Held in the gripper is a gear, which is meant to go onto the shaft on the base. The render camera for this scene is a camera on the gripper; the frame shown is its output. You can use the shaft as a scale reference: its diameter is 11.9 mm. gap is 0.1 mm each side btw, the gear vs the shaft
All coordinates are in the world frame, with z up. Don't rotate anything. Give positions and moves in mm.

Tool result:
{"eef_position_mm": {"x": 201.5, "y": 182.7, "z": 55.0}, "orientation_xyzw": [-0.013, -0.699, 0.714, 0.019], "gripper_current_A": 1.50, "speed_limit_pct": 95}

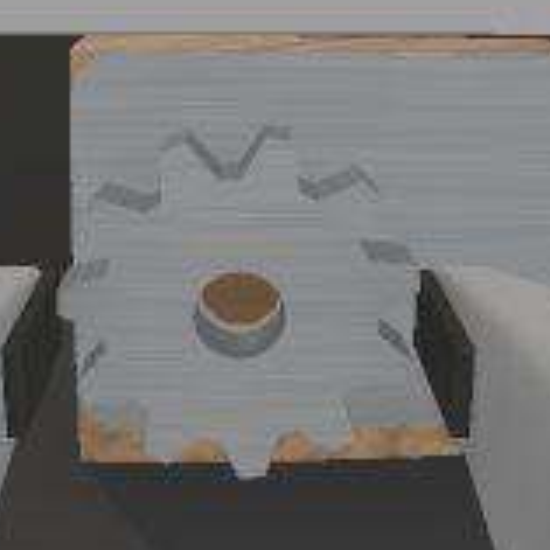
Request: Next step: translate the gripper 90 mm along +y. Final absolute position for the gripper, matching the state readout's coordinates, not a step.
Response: {"x": 201.5, "y": 272.7, "z": 55.0}
